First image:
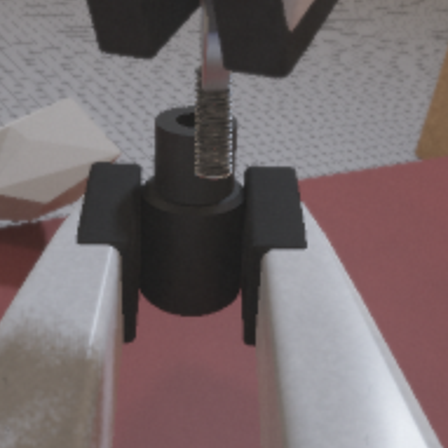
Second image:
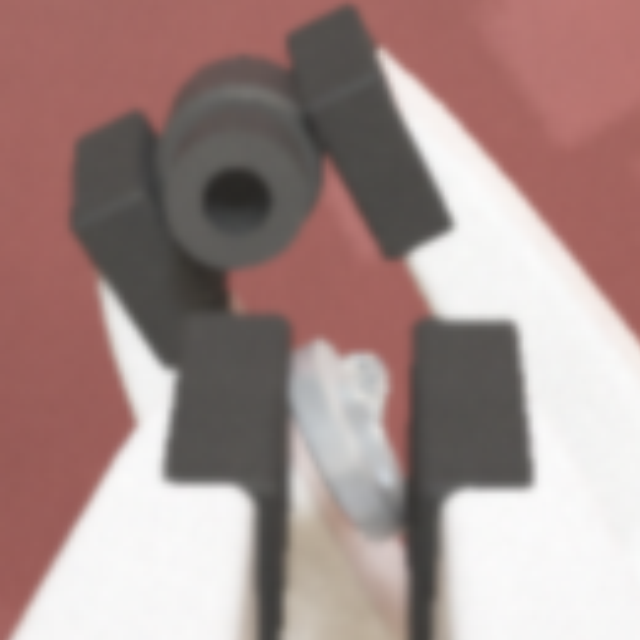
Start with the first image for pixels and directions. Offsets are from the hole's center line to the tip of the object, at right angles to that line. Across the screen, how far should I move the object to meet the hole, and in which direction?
2.2 mm to the left

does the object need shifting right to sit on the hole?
no

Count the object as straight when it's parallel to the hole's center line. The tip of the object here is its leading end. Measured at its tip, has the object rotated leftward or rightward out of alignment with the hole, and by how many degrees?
Rightward, 2.5°

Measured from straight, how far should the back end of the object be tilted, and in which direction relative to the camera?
7.8°, toward the camera

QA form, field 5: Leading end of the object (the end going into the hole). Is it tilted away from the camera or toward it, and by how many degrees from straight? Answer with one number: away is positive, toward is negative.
-7.8°

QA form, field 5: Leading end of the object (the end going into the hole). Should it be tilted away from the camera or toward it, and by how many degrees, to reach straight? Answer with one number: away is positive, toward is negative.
7.8°

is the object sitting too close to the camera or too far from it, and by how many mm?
too close to the camera, 15.9 mm
